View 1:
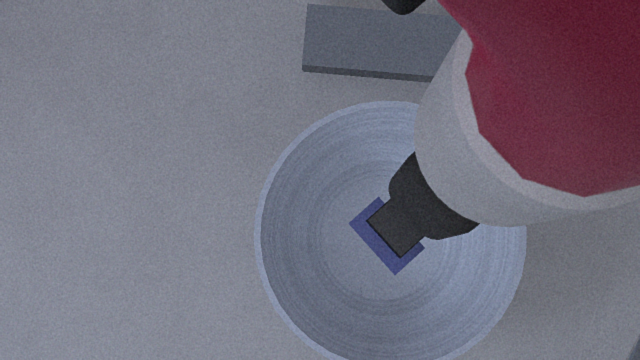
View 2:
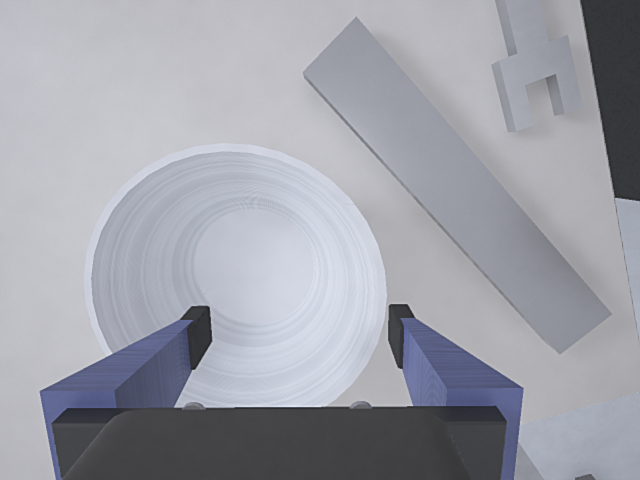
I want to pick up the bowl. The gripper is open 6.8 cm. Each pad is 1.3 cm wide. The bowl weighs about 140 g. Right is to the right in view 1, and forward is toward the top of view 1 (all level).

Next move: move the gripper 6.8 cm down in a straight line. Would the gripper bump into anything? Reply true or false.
true
